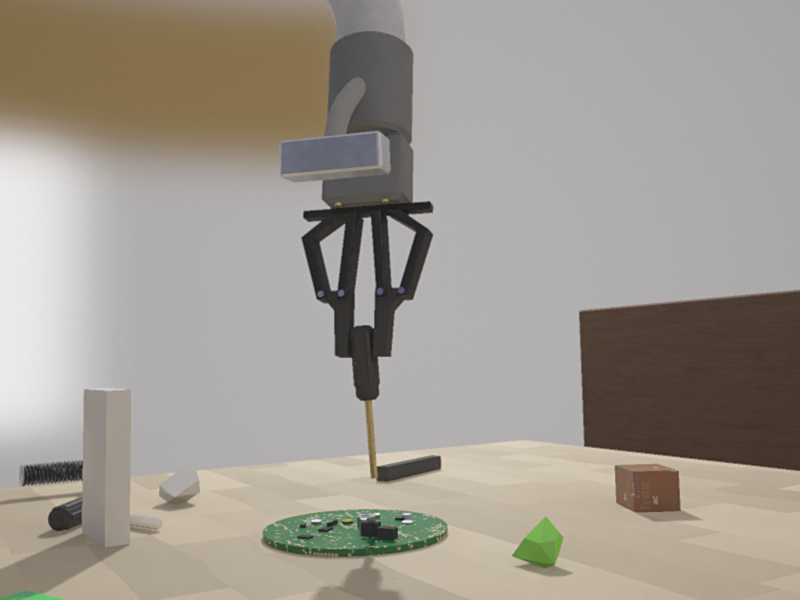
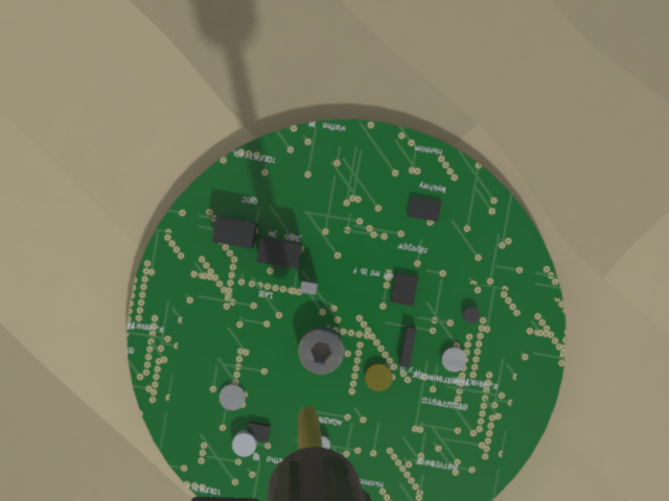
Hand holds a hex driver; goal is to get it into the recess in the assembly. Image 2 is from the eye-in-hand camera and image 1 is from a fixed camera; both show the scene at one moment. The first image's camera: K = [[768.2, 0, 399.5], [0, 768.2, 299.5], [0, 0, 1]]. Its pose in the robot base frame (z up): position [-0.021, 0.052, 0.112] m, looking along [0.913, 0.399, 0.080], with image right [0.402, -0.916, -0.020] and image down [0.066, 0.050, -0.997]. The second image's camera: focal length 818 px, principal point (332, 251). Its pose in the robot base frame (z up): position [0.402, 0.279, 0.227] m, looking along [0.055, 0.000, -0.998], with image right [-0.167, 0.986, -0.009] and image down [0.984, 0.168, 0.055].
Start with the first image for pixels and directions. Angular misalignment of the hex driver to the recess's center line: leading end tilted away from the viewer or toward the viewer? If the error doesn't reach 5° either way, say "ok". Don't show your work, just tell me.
ok

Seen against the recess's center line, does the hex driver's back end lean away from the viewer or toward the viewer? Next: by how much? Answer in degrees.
0°

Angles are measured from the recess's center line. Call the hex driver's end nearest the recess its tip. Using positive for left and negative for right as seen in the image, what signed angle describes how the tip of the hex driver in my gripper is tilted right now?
-4°

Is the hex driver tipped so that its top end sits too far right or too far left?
left

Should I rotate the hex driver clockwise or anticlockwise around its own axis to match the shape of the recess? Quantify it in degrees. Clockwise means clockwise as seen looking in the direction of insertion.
clockwise, 8°

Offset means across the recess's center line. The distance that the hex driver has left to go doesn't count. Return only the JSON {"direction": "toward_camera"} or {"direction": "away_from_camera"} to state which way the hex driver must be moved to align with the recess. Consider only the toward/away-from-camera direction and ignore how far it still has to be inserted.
{"direction": "toward_camera"}

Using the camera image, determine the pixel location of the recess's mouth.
(366, 515)

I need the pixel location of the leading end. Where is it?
(374, 478)

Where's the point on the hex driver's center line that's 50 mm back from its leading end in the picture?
(368, 403)

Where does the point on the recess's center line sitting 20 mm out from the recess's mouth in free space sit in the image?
(365, 484)

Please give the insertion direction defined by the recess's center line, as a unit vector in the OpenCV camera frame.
[0.02, 1.00, -0.08]

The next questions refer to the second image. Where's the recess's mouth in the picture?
(321, 352)

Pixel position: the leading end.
(307, 415)

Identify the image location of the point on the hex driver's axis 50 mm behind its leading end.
(313, 483)

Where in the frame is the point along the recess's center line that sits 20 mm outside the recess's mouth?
(319, 366)

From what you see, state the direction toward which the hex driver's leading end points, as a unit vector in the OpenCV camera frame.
[-0.05, -0.04, 1.00]

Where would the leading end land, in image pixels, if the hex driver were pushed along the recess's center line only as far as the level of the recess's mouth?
(311, 393)

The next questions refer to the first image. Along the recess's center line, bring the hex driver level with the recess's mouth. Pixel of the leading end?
(374, 512)

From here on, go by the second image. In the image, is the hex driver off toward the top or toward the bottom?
Bottom

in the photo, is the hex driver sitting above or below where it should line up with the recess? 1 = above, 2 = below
2
